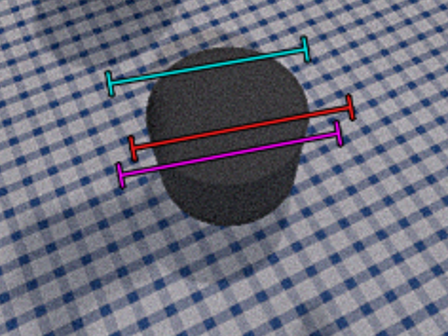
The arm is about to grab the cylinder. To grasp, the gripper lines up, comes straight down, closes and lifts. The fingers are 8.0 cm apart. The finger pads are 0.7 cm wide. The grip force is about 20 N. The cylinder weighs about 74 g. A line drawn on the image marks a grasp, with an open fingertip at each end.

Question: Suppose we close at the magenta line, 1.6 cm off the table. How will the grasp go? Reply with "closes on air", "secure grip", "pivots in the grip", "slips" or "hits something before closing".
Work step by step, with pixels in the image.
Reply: Open fingertips: [120, 175] and [338, 133]
Way in: clear.
The fingers overlap it by 2.0 cm from their tips.
Width at the pads: 5.2 cm
Once gripped, the pads press on it about 5° from head-on.
Weight: about 74 g
Center of mass: [227, 138], 0.6 cm horizontally from the middle of where it's gripped
The pads can hold that.
Answer: secure grip
